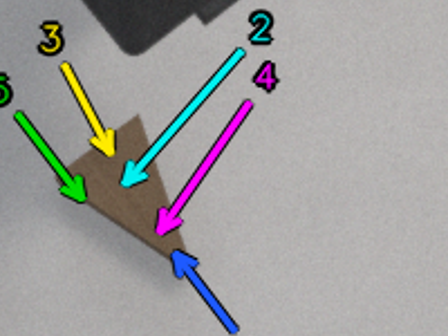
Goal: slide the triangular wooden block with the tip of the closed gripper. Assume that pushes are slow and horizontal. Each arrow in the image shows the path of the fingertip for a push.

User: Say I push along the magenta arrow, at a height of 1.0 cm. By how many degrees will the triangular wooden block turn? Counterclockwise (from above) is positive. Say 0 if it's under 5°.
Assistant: -27
